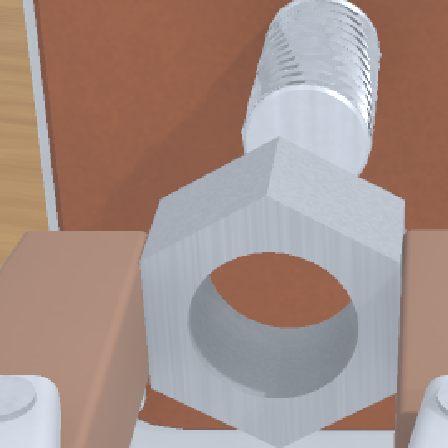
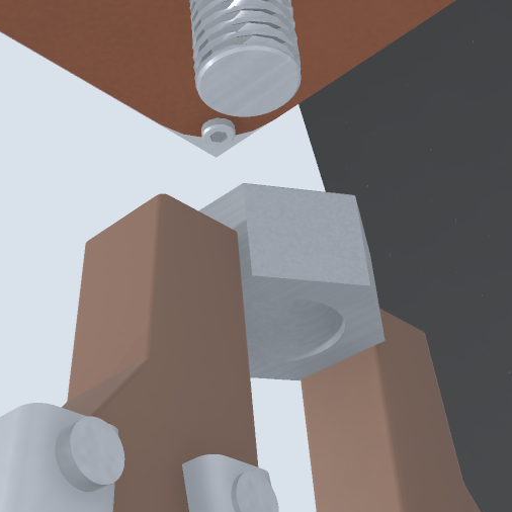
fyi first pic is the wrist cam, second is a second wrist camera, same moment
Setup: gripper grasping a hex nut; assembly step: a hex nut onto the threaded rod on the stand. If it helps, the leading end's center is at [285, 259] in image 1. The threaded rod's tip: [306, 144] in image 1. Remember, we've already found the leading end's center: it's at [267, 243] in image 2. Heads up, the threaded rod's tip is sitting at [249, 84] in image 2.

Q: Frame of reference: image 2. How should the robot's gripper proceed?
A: It's lined up and straight, so guide it straight on.

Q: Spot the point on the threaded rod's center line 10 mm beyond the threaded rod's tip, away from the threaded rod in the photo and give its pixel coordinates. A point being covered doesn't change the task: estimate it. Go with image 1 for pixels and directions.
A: [297, 195]

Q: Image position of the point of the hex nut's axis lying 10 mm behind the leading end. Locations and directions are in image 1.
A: [273, 325]

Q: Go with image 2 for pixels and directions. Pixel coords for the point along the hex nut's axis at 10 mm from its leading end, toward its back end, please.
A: [277, 330]

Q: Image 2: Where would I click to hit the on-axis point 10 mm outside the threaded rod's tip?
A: [257, 156]

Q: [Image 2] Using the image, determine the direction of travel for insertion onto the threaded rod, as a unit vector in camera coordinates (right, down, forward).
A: [-0.06, -0.85, 0.53]

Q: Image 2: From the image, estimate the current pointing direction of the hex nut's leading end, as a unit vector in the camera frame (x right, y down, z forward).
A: [-0.06, -0.85, 0.52]

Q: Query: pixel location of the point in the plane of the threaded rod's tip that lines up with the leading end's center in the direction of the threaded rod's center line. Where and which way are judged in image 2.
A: [249, 84]

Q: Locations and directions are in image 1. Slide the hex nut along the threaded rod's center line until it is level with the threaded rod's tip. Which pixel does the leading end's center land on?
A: [305, 144]
